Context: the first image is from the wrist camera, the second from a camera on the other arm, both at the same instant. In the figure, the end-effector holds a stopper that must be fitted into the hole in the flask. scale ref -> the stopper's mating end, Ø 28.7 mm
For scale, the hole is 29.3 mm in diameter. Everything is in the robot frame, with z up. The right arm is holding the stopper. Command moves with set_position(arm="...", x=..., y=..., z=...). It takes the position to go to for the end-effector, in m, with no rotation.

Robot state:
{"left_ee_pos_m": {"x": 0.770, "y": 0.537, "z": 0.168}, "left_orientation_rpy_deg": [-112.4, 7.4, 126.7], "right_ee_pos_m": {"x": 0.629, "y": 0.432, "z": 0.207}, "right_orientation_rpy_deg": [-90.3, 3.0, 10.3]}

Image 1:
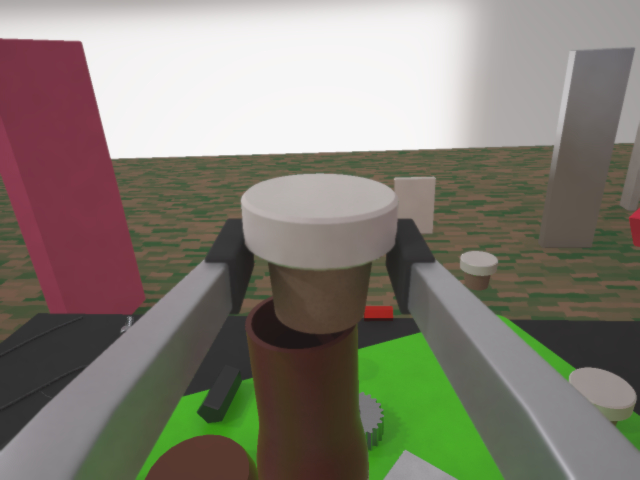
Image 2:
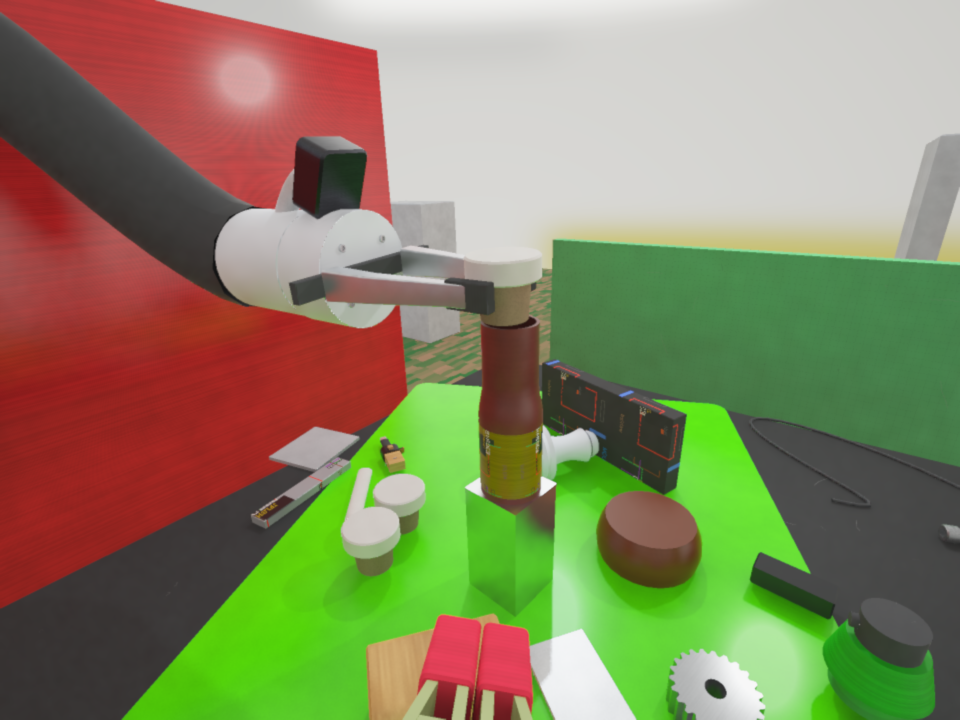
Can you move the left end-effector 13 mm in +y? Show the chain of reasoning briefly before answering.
Now at {"x": 0.770, "y": 0.537, "z": 0.168}
Move by {"x": 0.000, "y": 0.013, "z": 0.000}
x: 0.770 + 0.000 = 0.770
y: 0.537 + 0.013 = 0.550
z: 0.168 + 0.000 = 0.168
Answer: set_position(arm="left", x=0.770, y=0.550, z=0.168)
